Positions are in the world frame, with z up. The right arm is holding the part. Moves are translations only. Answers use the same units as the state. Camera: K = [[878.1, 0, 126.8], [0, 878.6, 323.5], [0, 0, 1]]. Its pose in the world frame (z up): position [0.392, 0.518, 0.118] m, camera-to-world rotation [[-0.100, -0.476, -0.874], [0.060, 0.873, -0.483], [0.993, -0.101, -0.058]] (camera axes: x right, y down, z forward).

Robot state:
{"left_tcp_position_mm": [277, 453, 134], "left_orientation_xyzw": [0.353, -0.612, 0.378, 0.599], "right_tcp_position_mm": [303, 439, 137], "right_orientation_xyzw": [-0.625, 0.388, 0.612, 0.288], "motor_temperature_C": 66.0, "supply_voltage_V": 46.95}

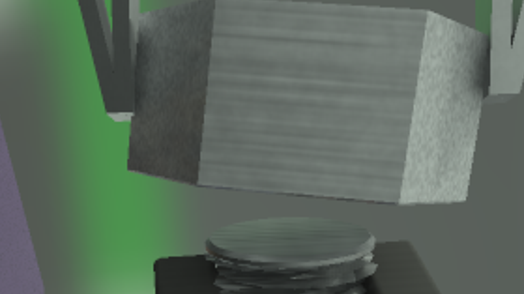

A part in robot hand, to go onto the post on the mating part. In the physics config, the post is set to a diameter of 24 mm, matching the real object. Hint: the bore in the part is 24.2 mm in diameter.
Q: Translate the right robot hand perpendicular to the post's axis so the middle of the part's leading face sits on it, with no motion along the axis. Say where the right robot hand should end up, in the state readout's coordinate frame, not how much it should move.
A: [301, 437, 137]
